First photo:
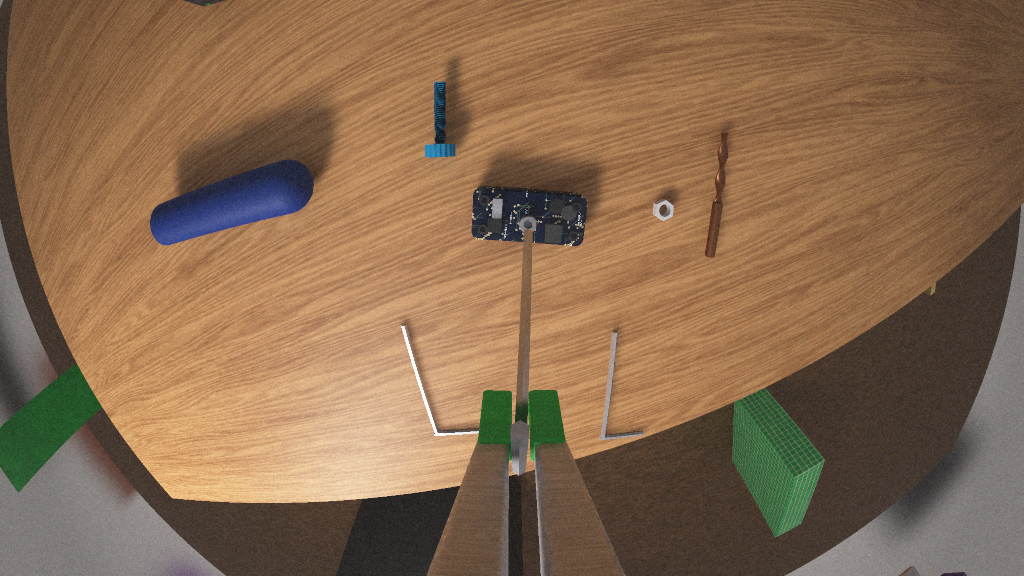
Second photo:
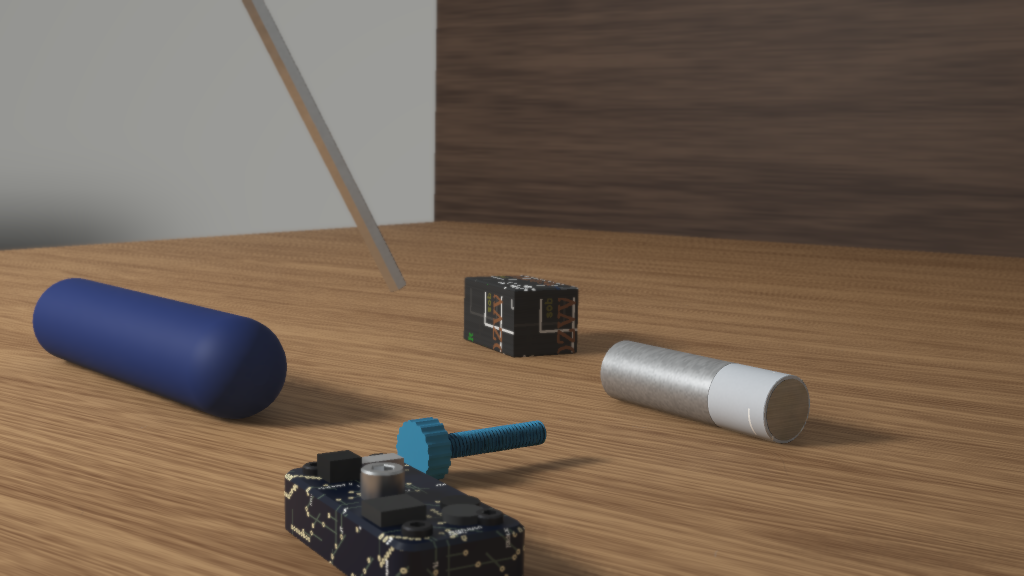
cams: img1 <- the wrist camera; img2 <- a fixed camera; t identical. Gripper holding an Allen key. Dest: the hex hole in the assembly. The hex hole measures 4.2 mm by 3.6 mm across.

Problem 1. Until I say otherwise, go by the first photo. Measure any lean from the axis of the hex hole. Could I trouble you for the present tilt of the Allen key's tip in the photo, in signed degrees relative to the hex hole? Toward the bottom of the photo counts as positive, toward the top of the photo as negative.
-29°

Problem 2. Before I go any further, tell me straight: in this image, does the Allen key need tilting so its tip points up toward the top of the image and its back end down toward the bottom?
No

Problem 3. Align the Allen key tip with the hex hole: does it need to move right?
yes

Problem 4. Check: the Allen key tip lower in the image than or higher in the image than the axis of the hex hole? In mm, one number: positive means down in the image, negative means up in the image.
-3.8

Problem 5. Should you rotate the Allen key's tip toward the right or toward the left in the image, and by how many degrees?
Toward the left, 3°

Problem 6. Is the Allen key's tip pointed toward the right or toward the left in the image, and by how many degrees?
Toward the right, 3°
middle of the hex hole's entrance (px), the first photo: (528, 224)
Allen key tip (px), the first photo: (528, 232)
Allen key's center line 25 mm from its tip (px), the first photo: (526, 283)
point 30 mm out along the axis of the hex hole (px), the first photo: (531, 240)
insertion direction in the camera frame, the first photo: [0.00, -0.36, 0.93]
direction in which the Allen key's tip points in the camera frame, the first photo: [0.05, -0.76, 0.65]
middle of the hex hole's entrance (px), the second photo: (383, 467)
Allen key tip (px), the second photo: (398, 287)
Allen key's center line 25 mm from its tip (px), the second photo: (336, 166)
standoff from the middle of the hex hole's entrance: 32.7 mm
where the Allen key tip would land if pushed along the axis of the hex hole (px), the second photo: (397, 463)
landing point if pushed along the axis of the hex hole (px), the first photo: (525, 216)

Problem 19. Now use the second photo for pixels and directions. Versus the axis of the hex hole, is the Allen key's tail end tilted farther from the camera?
no

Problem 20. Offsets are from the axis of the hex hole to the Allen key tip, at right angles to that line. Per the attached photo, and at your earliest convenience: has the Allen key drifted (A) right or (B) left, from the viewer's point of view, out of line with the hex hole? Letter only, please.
A
